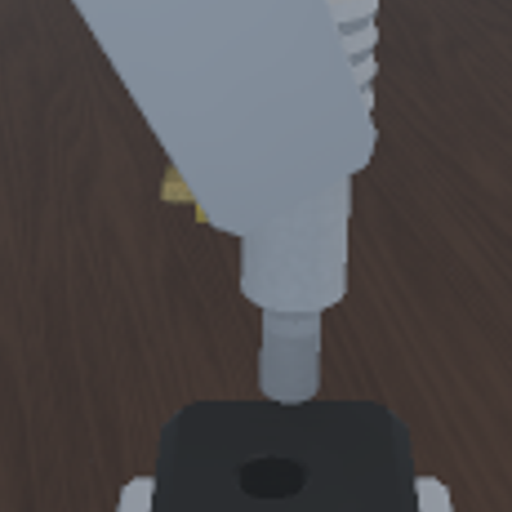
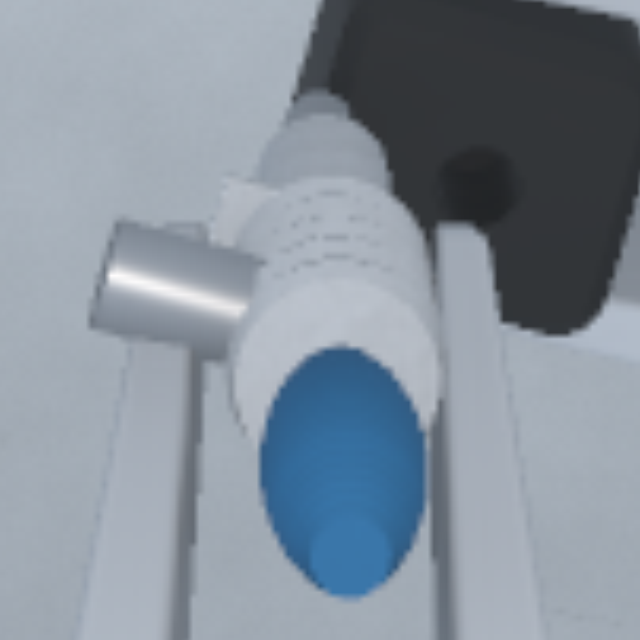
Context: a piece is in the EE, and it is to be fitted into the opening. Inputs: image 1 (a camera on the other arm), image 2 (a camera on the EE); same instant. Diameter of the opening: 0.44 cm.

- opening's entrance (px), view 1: (271, 474)
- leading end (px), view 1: (288, 387)
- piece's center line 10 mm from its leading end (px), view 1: (294, 248)
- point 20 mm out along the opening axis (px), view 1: (271, 165)
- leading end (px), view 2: (318, 125)
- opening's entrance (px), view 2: (478, 189)
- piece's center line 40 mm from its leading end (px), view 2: (349, 538)
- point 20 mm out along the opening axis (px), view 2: (509, 382)
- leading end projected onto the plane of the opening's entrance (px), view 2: (318, 124)
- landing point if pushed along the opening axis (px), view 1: (288, 390)
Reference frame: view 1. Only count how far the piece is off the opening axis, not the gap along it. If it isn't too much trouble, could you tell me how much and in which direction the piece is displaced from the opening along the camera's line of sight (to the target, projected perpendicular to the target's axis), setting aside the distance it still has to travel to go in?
9.4 mm away from the camera
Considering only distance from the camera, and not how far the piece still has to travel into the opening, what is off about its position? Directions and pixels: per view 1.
It is too far from the camera
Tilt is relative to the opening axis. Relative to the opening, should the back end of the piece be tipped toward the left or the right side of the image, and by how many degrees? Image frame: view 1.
Toward the left side, 2.1 degrees
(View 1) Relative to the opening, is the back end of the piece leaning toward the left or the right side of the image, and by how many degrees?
Toward the right side, 2.1 degrees
